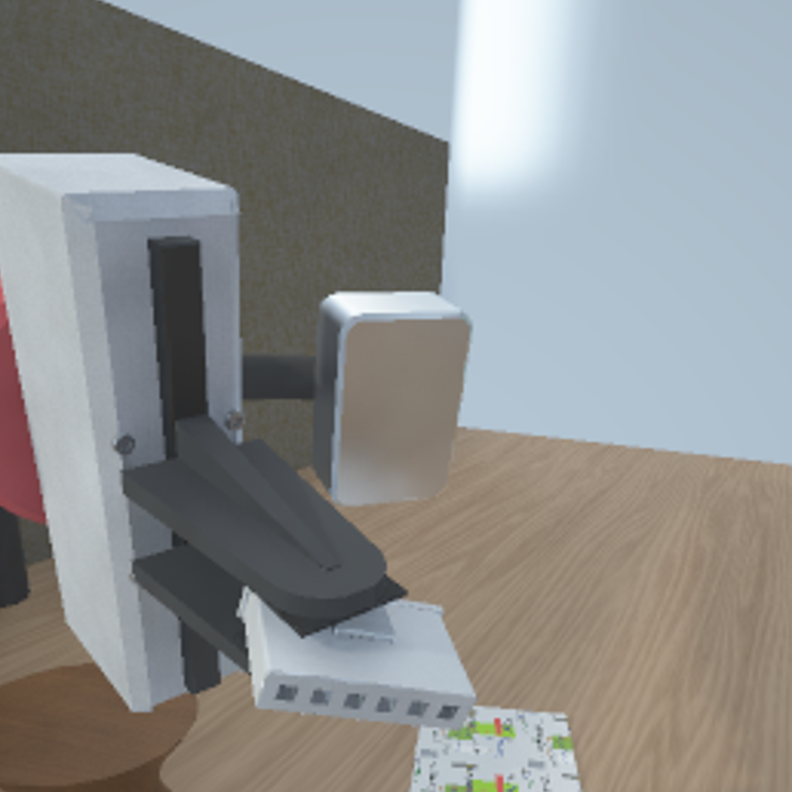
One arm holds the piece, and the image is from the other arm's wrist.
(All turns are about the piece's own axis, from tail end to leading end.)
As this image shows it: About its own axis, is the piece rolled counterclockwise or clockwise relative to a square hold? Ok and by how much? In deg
clockwise, 15°
